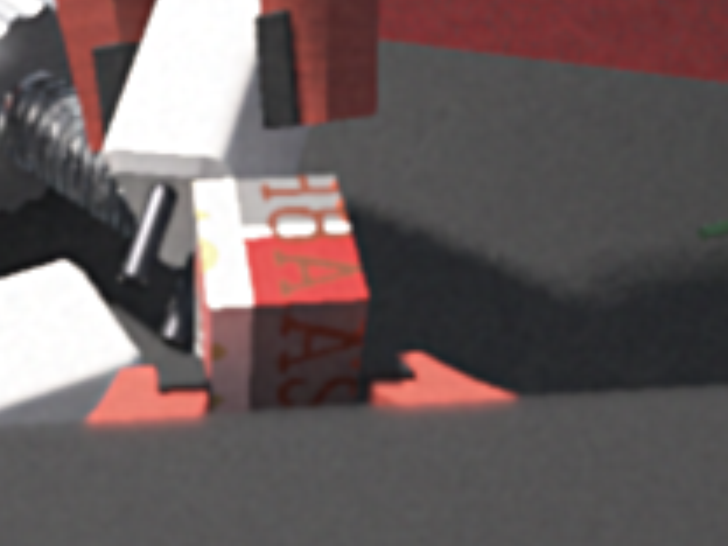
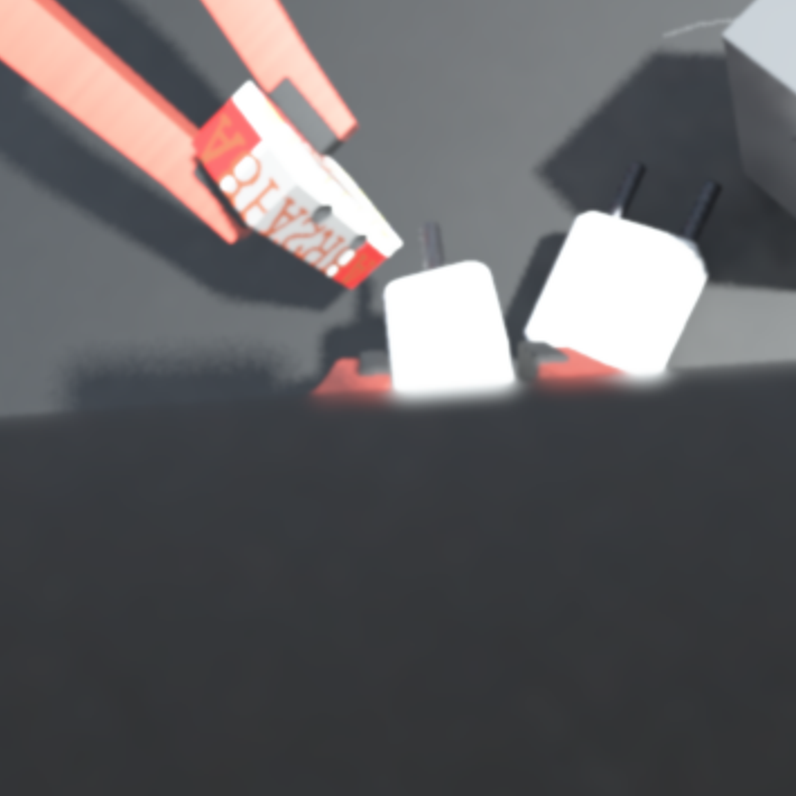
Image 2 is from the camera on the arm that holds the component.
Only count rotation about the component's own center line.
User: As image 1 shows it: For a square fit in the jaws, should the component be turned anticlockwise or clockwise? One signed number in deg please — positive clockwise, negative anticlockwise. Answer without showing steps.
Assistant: -15
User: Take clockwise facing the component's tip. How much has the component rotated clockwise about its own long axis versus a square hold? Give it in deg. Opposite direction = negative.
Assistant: 15
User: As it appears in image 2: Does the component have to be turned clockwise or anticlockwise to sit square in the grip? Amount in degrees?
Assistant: 15 deg clockwise
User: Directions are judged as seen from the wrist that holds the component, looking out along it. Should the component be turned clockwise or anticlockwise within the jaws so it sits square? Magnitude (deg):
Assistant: 15 deg clockwise
